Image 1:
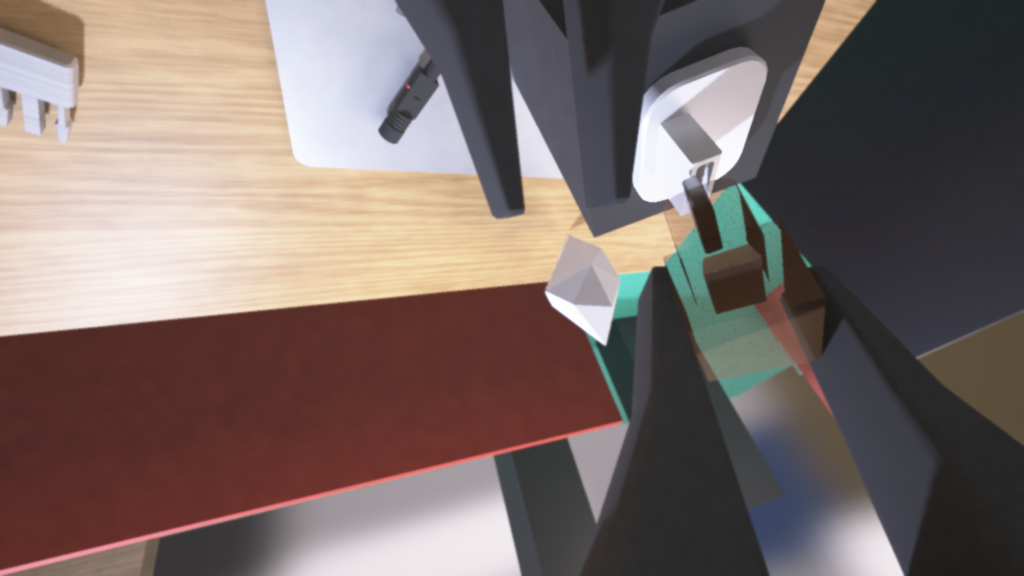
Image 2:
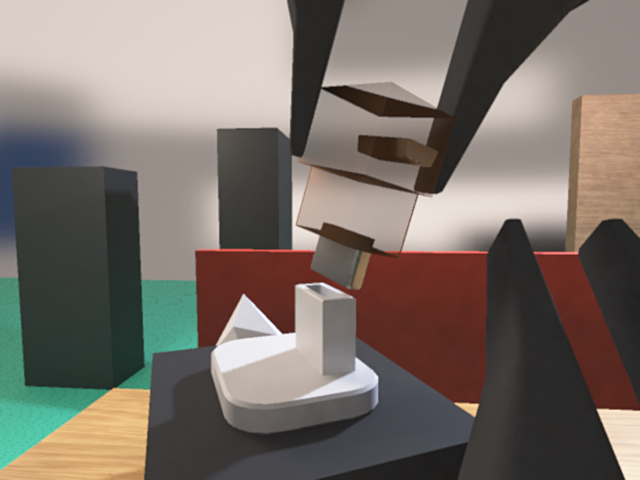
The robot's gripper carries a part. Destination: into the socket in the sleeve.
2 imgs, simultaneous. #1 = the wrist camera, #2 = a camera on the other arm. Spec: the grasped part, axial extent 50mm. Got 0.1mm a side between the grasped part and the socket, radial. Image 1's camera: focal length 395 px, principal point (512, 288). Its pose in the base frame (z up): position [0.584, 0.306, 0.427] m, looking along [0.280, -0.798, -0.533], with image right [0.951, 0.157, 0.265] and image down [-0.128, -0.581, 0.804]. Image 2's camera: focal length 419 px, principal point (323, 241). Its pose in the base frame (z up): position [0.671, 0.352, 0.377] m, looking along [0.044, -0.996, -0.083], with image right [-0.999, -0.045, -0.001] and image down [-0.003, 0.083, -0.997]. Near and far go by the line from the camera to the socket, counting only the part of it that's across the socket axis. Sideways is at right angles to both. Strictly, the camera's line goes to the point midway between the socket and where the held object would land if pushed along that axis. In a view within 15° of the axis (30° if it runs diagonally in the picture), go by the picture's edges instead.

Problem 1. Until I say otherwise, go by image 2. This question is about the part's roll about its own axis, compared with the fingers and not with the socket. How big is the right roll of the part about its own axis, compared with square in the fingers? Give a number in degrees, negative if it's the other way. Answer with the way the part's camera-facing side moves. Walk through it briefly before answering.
Across its tip, its midline runs from (327, 277) to (340, 279)
Square in the fingers, that would run from (325, 276) to (342, 280)
So it's rolled about 31° right
So: 31
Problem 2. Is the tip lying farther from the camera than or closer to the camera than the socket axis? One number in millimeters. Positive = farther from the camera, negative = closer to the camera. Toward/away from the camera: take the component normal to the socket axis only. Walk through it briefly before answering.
Image 2: tip at (334, 278), socket at (323, 290)
Image 1: tip at (695, 198), socket at (700, 187)
Let g be the gap along the axis, d the offset away from image 2's camera, and s the offset to the right in image 2
s ≈ 3.0 mm
In image 2 it looks 3.4 mm out along the axis: 0.98 g + 0.2 d = 3.4
In image 1 it looks -3.0 mm across the axis (right is positive): -0.78 d - 0.63 s = -3.0
Solving: g = 3.2 mm, d = 1.4 mm
So: 1.4
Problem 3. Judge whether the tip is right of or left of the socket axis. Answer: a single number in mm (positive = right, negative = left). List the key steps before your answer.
Tip at (334, 278), socket at (323, 290)
Gap along the axis ≈ 3.2 mm
Pushed straight in, it lands at (334, 289)
Its miss has a component of 10.8 px right
Scale that way ≈ 3.57 px/mm
Offset = 10.8 / 3.57 = 3.0 mm
So: 3.0
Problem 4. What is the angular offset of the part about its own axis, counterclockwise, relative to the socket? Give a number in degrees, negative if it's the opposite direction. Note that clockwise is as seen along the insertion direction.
16
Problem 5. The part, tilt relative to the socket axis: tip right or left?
Left
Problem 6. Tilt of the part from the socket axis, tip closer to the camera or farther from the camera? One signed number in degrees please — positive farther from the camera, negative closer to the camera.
1
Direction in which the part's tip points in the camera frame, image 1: [0.00, -0.80, 0.60]
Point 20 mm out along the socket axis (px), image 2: (323, 218)
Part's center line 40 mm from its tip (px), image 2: (373, 138)
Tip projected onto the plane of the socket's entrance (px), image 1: (689, 191)
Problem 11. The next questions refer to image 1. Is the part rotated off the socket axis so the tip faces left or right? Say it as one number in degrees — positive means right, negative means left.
9
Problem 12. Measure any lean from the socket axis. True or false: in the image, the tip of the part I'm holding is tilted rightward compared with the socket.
True
